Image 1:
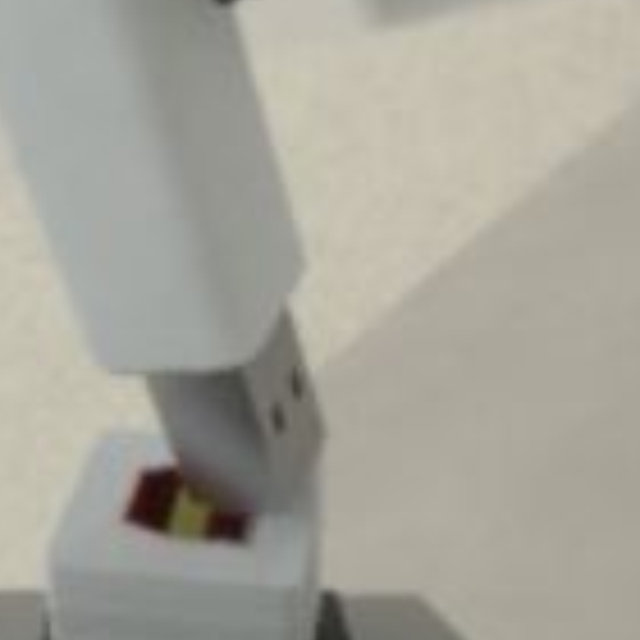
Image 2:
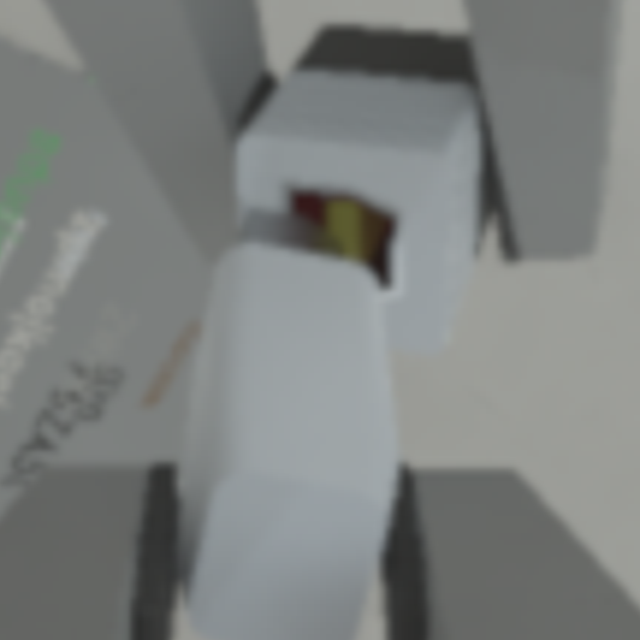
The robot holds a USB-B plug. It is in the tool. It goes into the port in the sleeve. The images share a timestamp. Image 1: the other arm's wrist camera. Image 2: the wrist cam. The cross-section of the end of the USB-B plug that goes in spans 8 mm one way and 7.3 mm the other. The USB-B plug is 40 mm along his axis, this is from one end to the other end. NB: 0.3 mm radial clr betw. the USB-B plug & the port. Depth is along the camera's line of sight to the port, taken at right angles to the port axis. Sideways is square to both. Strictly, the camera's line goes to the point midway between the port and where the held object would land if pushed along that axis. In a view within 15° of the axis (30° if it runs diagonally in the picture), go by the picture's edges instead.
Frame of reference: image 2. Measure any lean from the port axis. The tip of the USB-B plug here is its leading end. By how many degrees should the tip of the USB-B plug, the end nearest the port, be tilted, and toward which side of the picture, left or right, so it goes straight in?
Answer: 11° to the right
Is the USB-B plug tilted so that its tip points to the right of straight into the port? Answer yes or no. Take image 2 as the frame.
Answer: no
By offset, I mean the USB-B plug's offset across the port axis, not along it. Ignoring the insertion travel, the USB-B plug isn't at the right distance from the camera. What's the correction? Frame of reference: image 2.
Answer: Bring it closer to the camera.
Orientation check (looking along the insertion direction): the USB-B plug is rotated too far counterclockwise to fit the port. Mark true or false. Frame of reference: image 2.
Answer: False
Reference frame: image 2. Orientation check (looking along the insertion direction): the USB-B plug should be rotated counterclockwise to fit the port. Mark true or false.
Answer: True
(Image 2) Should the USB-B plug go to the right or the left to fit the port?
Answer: It should go to the right.
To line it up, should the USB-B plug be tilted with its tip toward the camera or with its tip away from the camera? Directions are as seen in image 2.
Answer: Tilt it 11° with its tip toward the camera.
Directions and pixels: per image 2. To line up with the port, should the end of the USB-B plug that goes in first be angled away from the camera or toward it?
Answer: toward
